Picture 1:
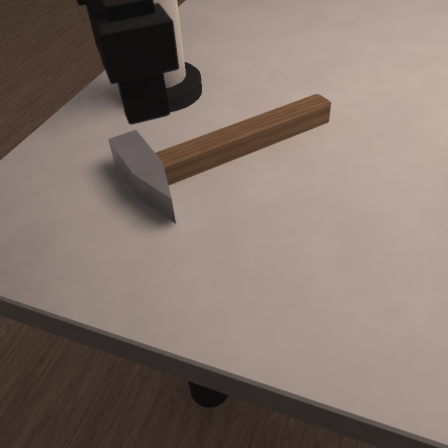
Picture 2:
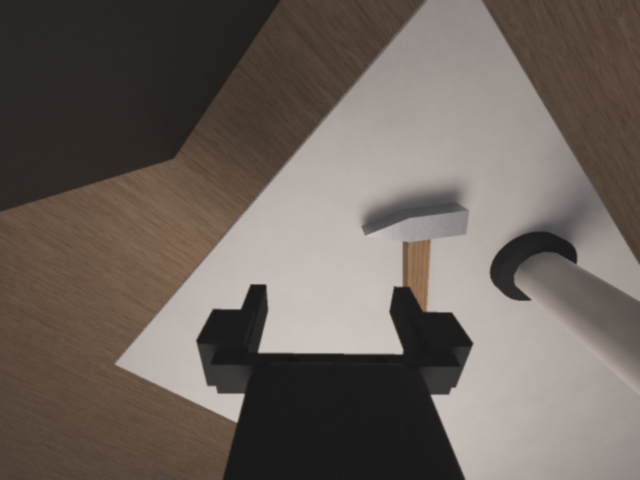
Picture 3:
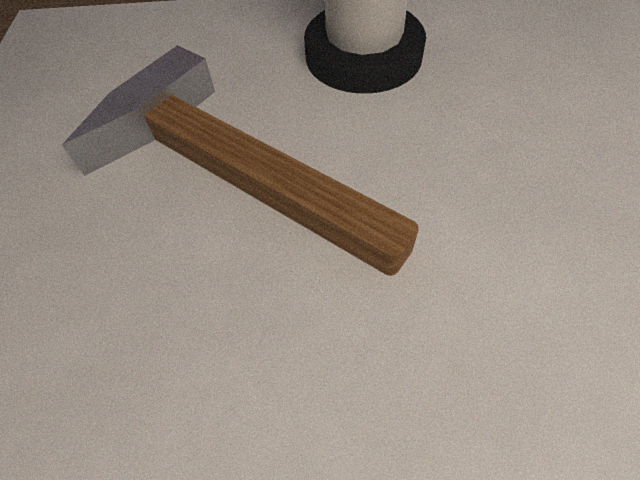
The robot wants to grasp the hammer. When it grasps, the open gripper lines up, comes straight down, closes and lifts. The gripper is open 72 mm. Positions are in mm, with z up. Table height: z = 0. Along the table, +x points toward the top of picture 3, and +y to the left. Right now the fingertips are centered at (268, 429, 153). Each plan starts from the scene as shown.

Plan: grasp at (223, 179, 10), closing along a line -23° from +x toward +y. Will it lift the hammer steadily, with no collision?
No

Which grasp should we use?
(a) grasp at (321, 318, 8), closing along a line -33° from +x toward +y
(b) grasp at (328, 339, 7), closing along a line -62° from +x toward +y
(a)

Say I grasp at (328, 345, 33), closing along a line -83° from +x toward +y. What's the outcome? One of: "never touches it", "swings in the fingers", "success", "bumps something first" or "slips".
never touches it
